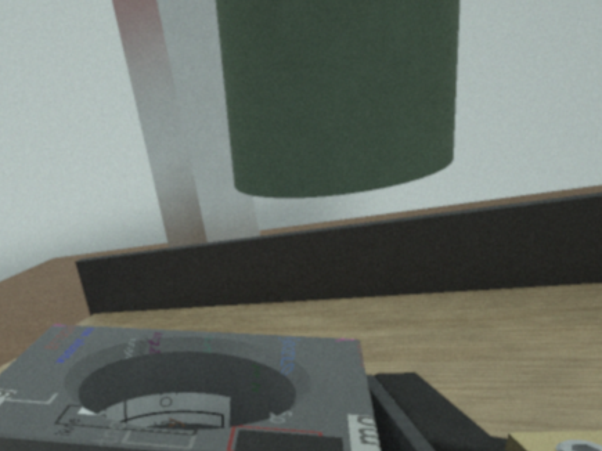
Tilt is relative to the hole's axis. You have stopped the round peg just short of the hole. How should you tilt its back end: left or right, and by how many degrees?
Right, 8°

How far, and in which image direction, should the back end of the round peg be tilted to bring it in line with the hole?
8° to the right

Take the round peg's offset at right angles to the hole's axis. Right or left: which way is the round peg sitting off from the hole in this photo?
right

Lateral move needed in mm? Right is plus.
-21.3 mm

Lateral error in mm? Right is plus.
21.3 mm

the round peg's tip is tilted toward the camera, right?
no

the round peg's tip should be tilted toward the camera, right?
yes

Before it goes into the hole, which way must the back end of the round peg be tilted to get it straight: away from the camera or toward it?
The back end must be tilted 5° away from the camera.

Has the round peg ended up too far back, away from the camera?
Yes

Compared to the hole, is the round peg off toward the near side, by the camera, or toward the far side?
Toward the far side, 16.3 mm.

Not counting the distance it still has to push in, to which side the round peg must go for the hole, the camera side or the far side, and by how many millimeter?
To the camera side, 16.3 mm.
